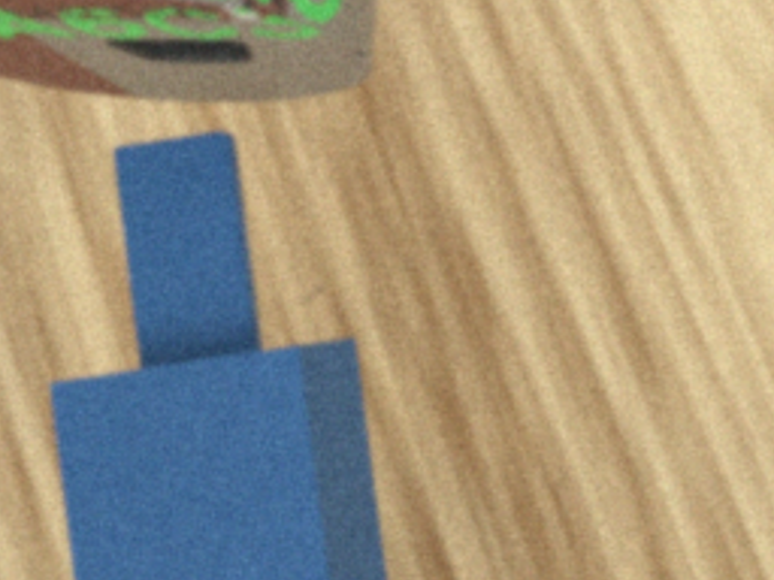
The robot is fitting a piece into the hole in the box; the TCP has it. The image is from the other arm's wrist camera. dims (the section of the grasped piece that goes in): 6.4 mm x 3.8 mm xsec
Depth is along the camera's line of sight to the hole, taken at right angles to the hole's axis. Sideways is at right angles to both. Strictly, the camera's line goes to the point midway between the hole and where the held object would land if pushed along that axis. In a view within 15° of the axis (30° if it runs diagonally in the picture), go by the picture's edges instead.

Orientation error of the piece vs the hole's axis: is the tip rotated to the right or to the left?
left

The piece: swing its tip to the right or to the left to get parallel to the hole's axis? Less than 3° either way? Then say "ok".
right

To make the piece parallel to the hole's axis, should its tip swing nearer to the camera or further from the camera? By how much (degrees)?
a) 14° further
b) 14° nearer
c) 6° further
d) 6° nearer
c

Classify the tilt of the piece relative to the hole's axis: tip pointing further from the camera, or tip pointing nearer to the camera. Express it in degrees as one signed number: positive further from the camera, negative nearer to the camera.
-6

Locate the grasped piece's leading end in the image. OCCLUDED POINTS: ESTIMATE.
(180, 140)

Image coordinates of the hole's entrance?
(186, 51)

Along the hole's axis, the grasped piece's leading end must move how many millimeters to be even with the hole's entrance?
5.1 mm

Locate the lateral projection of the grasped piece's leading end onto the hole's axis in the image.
(178, 138)

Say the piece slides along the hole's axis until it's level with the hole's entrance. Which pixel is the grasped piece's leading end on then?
(189, 52)
